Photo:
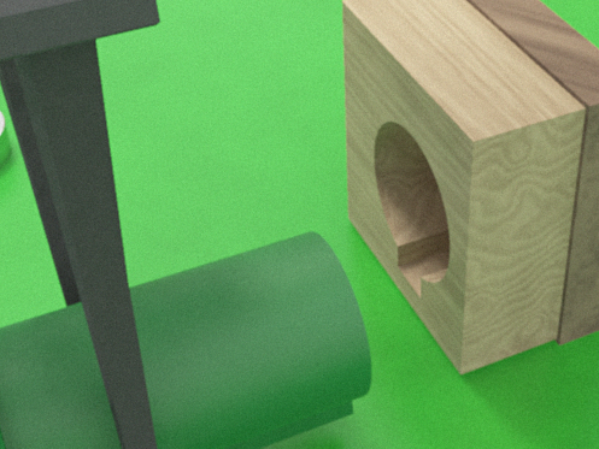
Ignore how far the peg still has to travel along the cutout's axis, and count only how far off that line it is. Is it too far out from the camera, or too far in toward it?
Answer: Too far in toward the camera, 16 mm.
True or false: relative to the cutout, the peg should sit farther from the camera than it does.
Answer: True
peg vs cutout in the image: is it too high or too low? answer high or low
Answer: low
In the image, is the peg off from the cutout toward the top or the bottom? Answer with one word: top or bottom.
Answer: bottom
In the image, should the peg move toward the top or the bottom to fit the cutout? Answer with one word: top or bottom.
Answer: top
